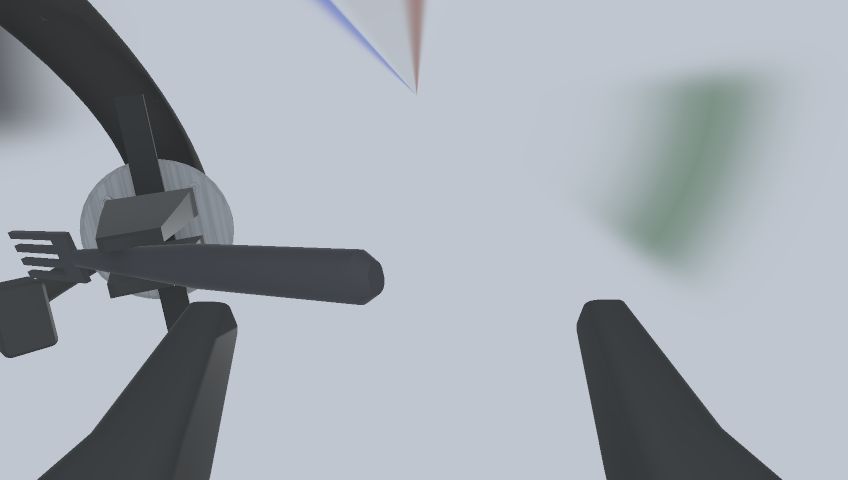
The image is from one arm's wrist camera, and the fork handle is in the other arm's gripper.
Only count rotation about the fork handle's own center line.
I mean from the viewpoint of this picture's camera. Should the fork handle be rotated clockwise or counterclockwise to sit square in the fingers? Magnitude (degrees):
11.2° clockwise

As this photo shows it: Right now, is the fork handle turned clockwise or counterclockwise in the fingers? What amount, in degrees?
11.2° counterclockwise

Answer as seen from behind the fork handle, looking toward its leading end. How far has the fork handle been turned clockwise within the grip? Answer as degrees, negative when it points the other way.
11.2

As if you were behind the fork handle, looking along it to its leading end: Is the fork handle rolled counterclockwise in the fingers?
No
